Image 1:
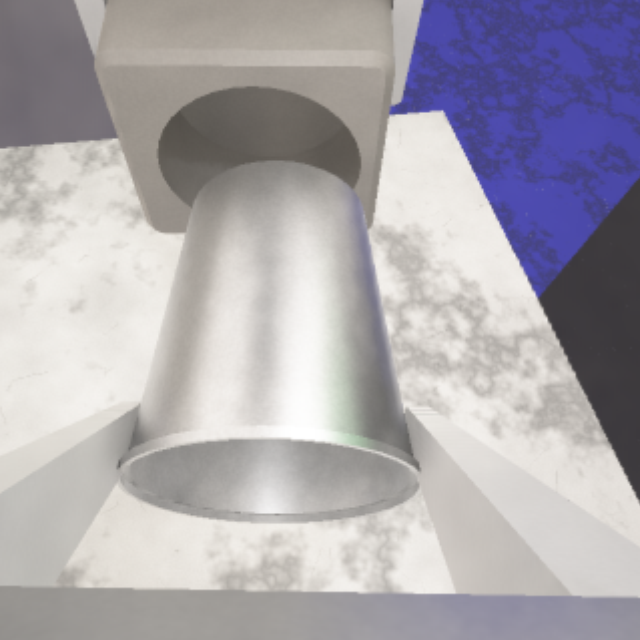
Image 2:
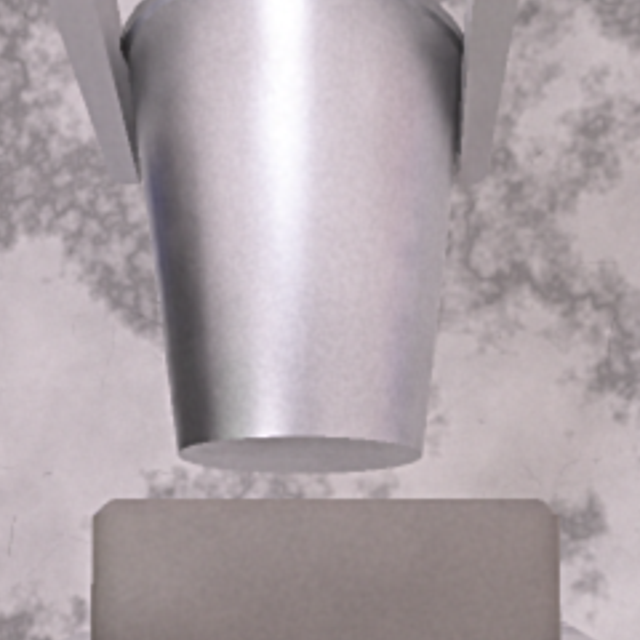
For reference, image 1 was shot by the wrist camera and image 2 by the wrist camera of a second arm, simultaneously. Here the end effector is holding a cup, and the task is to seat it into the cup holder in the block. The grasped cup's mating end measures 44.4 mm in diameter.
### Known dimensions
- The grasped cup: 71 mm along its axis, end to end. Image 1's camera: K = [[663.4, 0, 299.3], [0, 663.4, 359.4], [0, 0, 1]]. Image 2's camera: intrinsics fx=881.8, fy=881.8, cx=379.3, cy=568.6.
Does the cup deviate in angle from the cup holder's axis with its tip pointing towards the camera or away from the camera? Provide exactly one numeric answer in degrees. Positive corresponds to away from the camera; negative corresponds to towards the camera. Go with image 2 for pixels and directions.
+1

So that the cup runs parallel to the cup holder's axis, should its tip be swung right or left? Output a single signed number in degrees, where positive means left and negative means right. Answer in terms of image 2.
+1

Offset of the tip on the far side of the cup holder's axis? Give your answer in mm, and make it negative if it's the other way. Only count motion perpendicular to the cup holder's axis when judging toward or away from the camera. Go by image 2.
+7.0

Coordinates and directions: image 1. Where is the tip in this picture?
(278, 221)

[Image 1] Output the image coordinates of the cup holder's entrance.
(259, 168)

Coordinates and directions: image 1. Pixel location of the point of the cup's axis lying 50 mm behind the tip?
(273, 399)

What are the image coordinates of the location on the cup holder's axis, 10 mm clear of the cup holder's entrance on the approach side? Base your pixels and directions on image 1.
(258, 198)

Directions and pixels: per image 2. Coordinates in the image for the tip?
(301, 457)

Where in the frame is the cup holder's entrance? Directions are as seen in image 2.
(326, 519)

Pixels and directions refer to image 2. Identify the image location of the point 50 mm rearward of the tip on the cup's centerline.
(299, 188)

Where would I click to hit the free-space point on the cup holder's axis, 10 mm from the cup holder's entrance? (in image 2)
(326, 463)

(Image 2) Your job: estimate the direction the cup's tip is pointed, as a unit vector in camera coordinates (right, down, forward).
[0.01, 1.00, -0.03]

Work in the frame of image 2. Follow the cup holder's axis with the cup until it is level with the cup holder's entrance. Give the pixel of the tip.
(301, 523)

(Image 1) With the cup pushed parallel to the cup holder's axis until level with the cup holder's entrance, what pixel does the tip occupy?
(279, 185)
